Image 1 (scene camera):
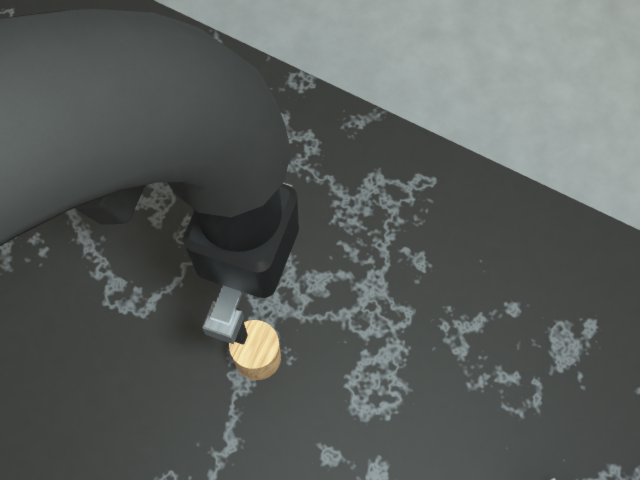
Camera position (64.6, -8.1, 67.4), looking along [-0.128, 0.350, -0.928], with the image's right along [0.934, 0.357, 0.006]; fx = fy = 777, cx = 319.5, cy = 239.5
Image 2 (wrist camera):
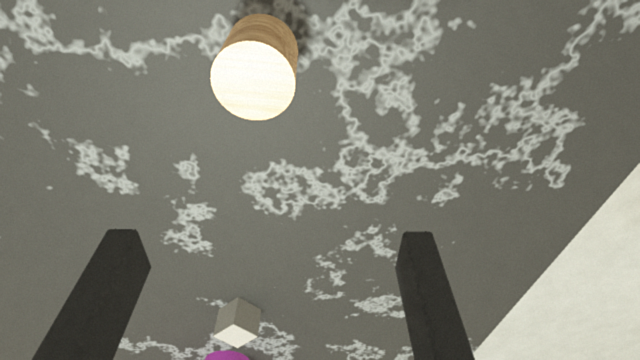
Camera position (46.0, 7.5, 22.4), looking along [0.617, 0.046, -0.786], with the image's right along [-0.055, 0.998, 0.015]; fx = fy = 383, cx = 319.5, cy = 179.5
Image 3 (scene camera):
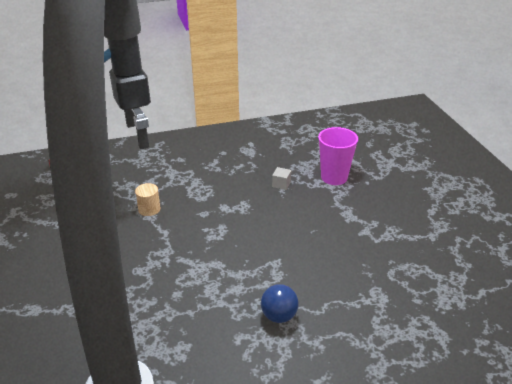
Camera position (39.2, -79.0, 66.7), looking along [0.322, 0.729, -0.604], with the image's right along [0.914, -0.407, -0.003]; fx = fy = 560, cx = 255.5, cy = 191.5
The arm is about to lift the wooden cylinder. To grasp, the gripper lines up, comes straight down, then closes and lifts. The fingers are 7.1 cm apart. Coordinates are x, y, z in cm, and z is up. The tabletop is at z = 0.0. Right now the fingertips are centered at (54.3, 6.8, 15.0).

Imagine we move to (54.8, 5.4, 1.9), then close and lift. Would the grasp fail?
No.

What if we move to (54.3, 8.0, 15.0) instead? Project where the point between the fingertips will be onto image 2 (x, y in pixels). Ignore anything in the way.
(315, 247)

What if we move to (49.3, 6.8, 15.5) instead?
(266, 89)
